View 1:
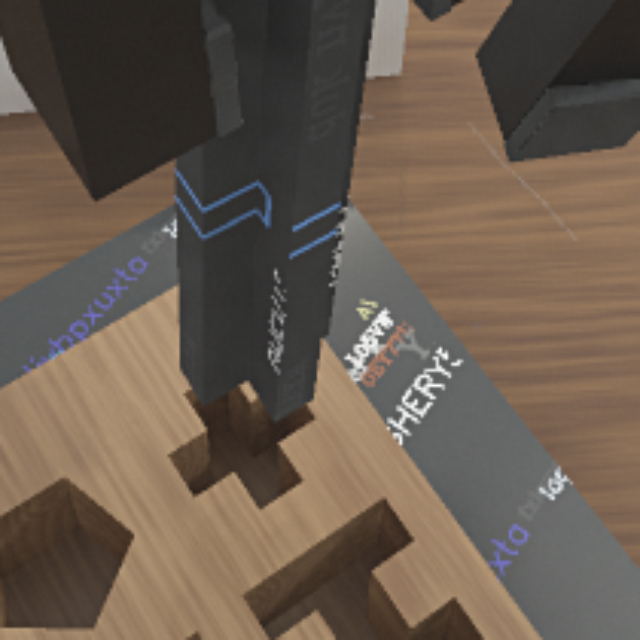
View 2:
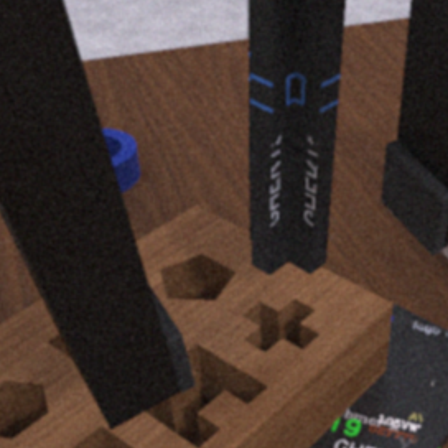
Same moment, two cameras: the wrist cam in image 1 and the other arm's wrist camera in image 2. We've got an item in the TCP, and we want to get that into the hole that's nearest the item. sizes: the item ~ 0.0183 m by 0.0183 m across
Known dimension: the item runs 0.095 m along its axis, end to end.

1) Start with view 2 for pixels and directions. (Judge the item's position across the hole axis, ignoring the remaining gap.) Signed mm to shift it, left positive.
1.9 mm

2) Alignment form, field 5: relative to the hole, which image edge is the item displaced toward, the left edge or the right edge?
Right edge

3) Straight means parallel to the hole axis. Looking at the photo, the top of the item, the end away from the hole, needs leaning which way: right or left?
left

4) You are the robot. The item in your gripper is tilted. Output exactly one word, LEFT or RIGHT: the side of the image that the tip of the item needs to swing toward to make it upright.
RIGHT

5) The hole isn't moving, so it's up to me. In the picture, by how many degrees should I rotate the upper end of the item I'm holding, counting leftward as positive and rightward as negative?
2°

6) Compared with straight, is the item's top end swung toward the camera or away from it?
The top end is swung toward the camera.

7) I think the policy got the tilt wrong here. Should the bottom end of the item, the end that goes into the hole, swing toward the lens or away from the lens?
toward

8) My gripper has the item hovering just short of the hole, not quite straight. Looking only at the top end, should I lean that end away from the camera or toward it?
Away from the camera.

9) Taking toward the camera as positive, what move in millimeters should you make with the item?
-1.6 mm

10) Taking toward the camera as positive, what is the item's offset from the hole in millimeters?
1.6 mm
